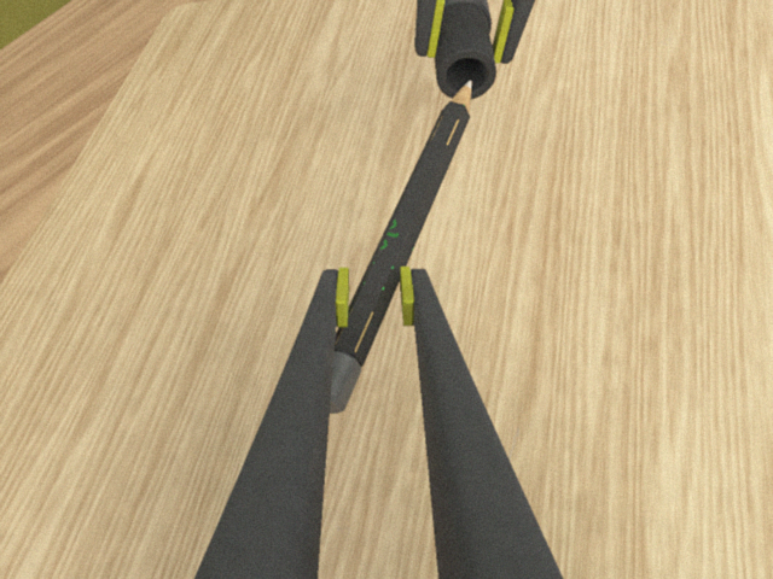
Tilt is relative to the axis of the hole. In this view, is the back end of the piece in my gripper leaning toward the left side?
Yes
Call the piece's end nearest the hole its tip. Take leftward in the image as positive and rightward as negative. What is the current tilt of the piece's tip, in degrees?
-20°
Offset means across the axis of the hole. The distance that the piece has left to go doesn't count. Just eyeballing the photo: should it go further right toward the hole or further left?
It should go further left.
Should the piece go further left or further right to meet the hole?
left
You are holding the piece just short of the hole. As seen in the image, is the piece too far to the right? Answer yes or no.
Yes
